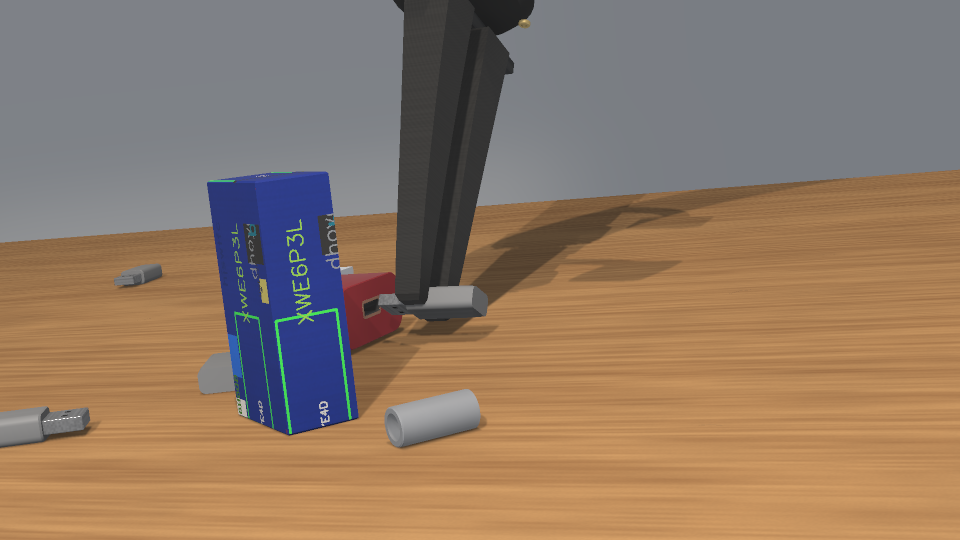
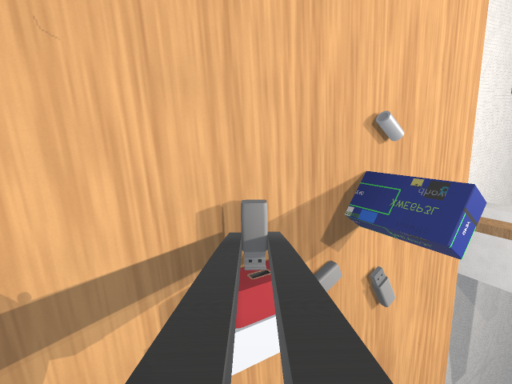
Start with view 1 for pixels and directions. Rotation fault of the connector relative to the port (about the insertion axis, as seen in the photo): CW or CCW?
CW
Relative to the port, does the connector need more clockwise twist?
No.
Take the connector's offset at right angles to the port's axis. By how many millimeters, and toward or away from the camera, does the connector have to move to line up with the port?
3.0 mm toward the camera.
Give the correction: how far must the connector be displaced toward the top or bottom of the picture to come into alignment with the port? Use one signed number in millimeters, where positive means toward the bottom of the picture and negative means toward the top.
+0.7 mm
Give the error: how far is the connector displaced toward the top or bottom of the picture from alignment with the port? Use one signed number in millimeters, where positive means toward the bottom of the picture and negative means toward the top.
-0.7 mm
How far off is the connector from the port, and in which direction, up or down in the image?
0.7 mm up
